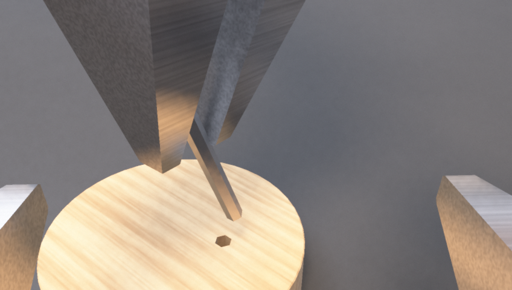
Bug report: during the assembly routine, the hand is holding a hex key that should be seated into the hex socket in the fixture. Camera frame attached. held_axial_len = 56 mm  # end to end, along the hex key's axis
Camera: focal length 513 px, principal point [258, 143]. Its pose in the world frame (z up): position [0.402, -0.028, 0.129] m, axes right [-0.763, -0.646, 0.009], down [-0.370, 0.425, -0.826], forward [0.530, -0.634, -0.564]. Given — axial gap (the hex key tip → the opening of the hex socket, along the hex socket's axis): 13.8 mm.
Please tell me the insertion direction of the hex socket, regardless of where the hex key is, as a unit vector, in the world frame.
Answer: [0.00, 0.00, -1.00]

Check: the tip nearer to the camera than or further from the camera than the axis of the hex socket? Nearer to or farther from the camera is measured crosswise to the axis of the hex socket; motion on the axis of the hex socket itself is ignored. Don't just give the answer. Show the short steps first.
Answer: Tip at [235, 214], hex socket at [223, 241]
Gap along the axis ≈ 13.8 mm
Pushed straight in, it lands at [235, 249]
Its miss has a component of 9.1 px nearer to the camera
Scale that way ≈ 2.42 px/mm
Offset = 9.1 / 2.42 = 3.8 mm
So: nearer

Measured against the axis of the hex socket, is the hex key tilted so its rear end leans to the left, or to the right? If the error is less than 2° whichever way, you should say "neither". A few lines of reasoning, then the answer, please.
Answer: Tip at [235, 214]
30 mm back along its center line: [200, 145]
If it were straight, that would be at [232, 124]
The difference has a component of 32.4 px to the left
At about 4.09 px/mm, that's 32.4 / 4.09 = 7.9 mm
Its rear end leans asin(7.9 / 30) = 15° that way, so its tip points to the right
So: left

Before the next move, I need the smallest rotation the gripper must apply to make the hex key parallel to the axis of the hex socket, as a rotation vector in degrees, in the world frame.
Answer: [19, -3, 0]

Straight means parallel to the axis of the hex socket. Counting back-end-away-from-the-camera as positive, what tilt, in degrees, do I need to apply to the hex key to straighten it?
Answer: 12 degrees

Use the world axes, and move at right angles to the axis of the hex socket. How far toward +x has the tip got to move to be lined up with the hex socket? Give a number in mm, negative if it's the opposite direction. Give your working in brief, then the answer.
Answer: Move to the right ≈ -3.7 mm, along [-0.72, -0.70, 0.00]
Move further from the camera ≈ 3.8 mm, along [0.70, -0.72, 0.00]
x: -3.7 × -0.72 + 3.8 × 0.7 = 5.3 mm
So: 5.3

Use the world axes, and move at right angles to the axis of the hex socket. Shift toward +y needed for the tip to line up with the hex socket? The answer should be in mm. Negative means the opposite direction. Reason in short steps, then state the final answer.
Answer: Move to the right ≈ -3.7 mm, along [-0.72, -0.70, 0.00]
Move further from the camera ≈ 3.8 mm, along [0.70, -0.72, 0.00]
y: -3.7 × -0.7 + 3.8 × -0.72 = -0.1 mm
So: -0.1
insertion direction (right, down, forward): [-0.01, 0.83, 0.56]
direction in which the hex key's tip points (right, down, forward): [0.24, 0.66, 0.71]
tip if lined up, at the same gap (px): [221, 206]
